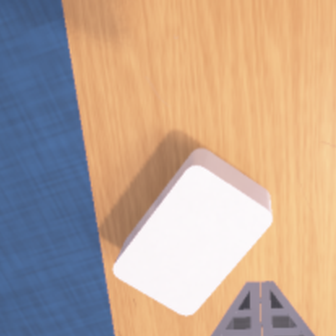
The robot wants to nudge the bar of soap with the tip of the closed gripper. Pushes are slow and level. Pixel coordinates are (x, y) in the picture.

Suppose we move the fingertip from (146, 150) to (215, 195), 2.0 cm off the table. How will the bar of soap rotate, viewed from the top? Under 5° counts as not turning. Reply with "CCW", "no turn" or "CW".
CW
